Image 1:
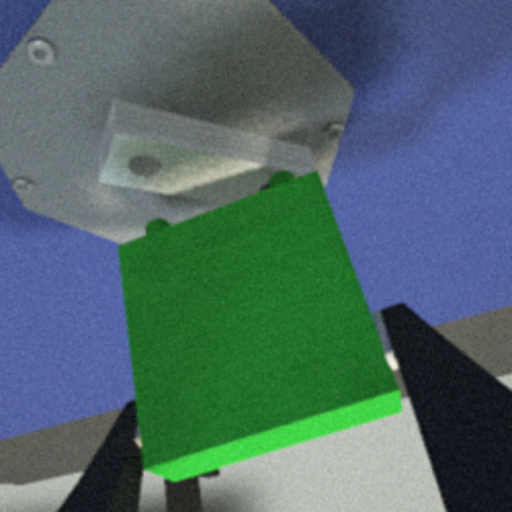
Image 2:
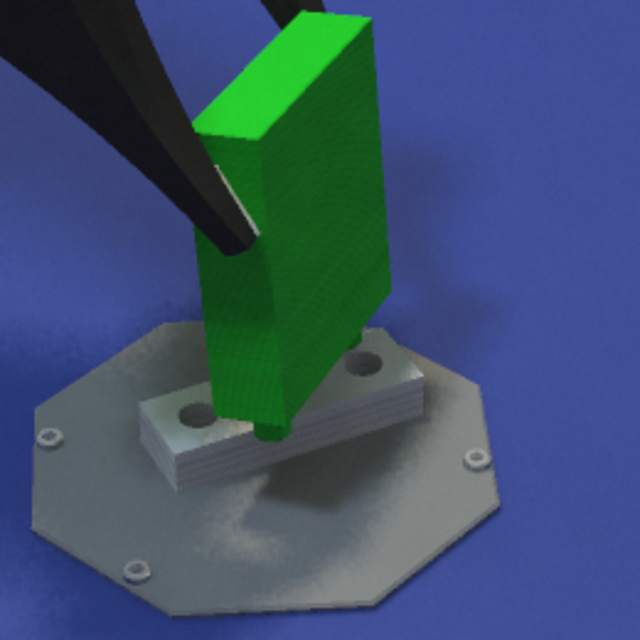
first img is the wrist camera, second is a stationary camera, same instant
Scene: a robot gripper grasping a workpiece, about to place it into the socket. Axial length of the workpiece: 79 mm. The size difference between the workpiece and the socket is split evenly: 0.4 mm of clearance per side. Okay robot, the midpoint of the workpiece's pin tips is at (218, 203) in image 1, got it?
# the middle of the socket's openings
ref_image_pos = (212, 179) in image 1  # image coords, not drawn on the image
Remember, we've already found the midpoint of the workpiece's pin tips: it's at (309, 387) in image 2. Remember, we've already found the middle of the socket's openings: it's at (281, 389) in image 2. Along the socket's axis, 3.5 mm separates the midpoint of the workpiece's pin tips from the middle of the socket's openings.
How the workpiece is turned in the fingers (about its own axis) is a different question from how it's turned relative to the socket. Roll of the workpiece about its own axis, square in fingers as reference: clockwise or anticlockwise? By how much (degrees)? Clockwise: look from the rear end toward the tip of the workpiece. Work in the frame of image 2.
Clockwise, 6 degrees

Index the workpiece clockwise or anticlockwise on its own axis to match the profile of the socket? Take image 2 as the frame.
Clockwise

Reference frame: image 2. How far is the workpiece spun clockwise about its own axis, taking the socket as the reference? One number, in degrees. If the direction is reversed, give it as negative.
-42

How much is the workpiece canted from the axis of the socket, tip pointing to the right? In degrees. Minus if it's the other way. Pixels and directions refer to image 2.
3

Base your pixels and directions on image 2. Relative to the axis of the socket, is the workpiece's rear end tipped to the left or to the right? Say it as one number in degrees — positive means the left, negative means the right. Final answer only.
3

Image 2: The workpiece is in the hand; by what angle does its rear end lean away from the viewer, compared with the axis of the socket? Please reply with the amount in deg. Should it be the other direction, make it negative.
8

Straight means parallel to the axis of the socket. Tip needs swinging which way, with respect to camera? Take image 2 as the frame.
Away from the camera.

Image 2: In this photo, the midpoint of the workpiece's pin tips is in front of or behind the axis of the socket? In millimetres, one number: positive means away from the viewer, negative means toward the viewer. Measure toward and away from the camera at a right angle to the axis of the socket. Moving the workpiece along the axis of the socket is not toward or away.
-4.0

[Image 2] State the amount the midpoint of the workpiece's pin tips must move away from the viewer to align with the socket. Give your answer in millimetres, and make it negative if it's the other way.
4.0
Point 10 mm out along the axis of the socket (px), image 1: (216, 206)
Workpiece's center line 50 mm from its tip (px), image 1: (251, 339)
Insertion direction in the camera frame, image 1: [-0.15, -0.93, 0.35]
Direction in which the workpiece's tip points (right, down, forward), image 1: [-0.22, -0.86, 0.46]
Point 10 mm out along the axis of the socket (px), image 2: (280, 354)
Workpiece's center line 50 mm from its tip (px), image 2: (291, 191)
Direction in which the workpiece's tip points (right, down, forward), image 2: [0.09, 0.87, 0.49]
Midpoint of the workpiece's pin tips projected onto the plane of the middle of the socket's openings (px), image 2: (309, 399)
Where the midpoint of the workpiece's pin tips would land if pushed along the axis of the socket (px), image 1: (217, 193)

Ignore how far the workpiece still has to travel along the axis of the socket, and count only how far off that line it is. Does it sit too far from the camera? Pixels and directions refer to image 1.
Yes.

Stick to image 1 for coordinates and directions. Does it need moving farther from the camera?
No.
